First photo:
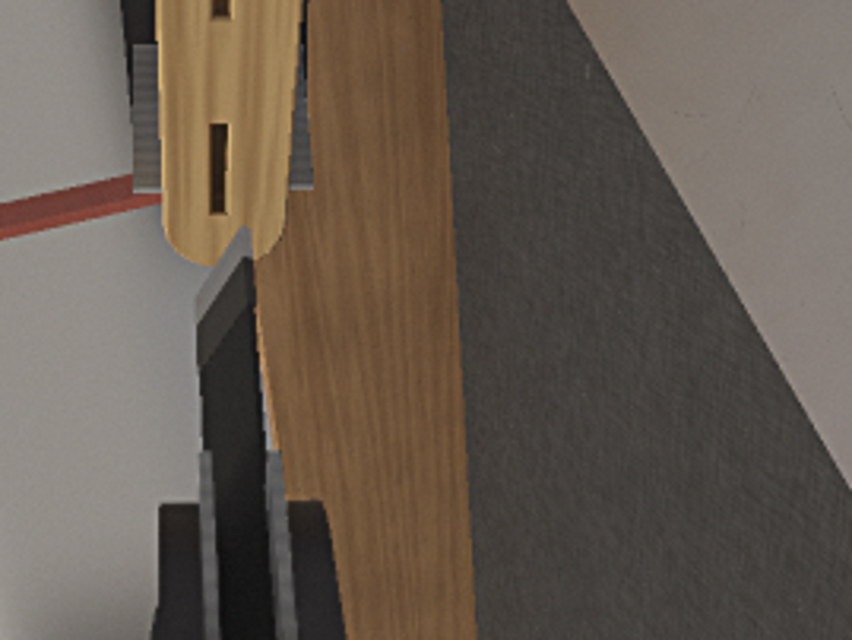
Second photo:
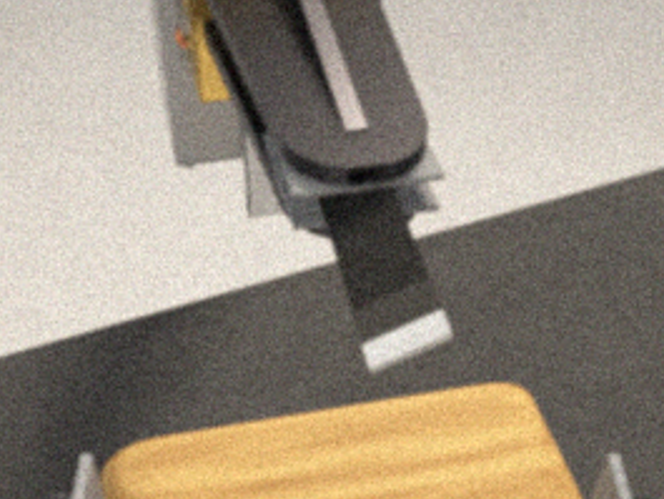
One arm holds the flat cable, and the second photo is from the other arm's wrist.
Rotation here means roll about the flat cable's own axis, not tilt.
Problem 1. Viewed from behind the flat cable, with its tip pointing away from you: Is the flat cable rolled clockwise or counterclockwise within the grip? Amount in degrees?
24° clockwise
